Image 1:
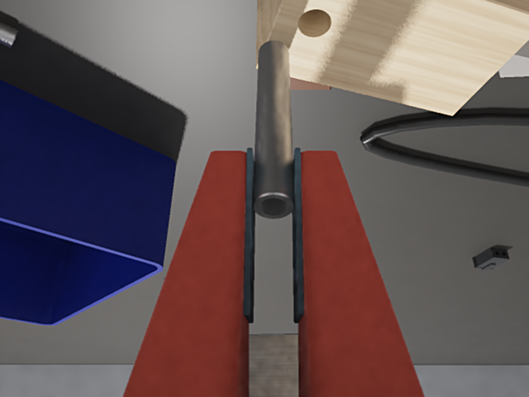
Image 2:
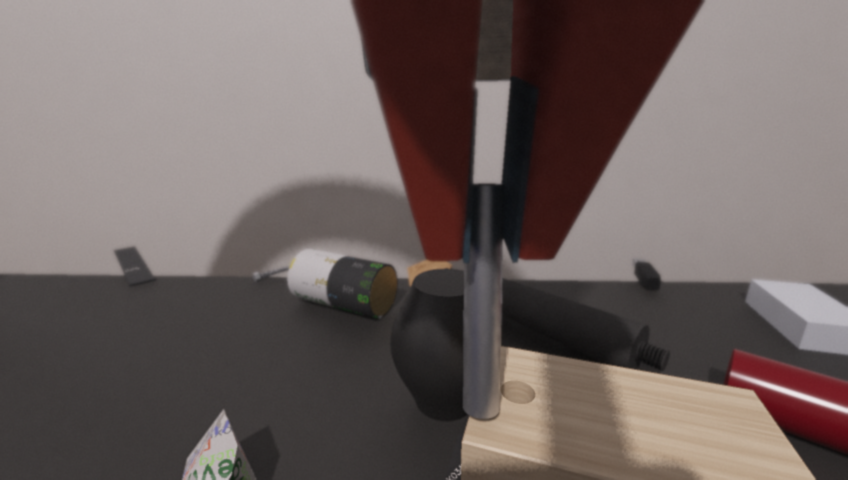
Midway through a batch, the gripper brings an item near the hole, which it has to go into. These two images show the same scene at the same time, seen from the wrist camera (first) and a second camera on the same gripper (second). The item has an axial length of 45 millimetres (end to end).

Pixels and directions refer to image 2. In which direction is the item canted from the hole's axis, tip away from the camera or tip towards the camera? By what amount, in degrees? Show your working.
Tip at (481, 407)
30 mm back along its center line: (483, 264)
If it were straight, that would be at (487, 272)
The difference has a component of 8.6 px away from the camera
At about 2.06 px/mm, that's 8.6 / 2.06 = 4.2 mm
Its rear end leans asin(4.2 / 30) = 8° that way, so its tip points towards the camera
Answer: 8° towards
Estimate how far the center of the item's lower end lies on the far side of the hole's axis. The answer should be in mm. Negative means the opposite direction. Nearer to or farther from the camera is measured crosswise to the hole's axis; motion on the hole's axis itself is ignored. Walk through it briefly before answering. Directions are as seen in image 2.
Image 2: tip at (481, 407), hole at (517, 391)
Image 1: tip at (273, 54), hole at (314, 23)
Let g be the gap along the axis, d the offset away from image 2's camera, and s the offset to the right in image 2
s ≈ -7.4 mm
In image 2 it looks -4.3 mm out along the axis: 0.78 g + 0.62 d + 0.03 s = -4.3
In image 1 it looks 5.6 mm out along the axis: 0.62 g - 0.73 d + 0.29 s = 5.6
Solving: g = 1.9 mm, d = -9.0 mm
Answer: -9.0
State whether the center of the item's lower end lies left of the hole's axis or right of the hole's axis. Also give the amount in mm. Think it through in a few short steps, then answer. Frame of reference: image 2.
Tip at (481, 407), hole at (517, 391)
Gap along the axis ≈ 1.9 mm
Pushed straight in, it lands at (480, 415)
Its miss has a component of 35.6 px left
Scale that way ≈ 4.81 px/mm
Offset = 35.6 / 4.81 = 7.4 mm
Answer: 7.4 mm left
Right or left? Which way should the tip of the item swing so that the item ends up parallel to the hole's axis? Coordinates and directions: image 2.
Left
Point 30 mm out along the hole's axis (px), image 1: (323, 128)
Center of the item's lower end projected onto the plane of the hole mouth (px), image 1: (273, 48)
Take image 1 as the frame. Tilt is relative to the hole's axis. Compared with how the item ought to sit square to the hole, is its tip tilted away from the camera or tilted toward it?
Away from the camera
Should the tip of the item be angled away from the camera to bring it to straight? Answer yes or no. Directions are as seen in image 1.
no
